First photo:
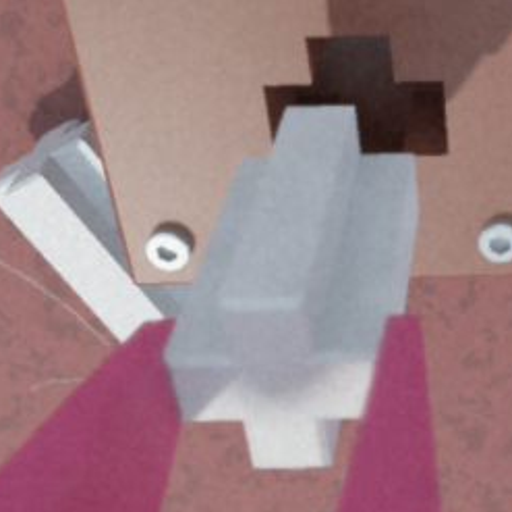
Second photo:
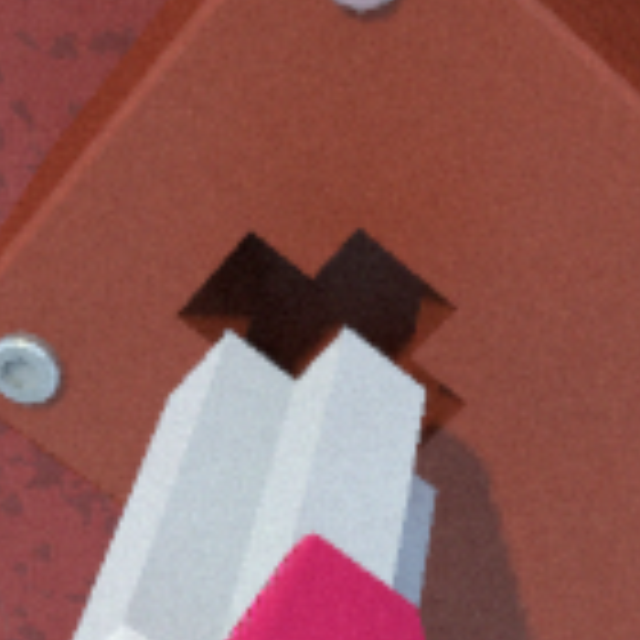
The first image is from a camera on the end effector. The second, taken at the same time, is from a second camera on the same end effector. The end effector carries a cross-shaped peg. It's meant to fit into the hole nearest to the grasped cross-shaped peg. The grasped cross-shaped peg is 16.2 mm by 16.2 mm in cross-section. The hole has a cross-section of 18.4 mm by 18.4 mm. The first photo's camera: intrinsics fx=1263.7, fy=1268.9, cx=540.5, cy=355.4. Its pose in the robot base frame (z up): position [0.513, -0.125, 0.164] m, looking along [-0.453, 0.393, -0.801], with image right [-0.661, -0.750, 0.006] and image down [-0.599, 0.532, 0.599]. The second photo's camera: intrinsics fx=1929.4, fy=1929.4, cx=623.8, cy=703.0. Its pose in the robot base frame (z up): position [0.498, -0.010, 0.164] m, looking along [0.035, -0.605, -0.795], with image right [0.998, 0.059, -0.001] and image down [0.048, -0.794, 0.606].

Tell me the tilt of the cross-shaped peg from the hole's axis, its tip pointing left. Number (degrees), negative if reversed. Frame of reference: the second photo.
0
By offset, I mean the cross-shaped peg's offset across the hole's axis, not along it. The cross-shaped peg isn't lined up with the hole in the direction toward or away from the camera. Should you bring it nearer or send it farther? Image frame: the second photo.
Farther
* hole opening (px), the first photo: [357, 120]
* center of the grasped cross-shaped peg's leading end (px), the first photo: [332, 181]
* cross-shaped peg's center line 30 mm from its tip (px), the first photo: [280, 375]
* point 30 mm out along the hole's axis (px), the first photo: [318, 281]
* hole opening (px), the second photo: [322, 360]
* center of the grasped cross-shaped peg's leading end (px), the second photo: [306, 440]
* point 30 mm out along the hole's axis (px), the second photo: [255, 610]
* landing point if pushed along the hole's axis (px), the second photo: [330, 348]
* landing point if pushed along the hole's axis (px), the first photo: [347, 122]
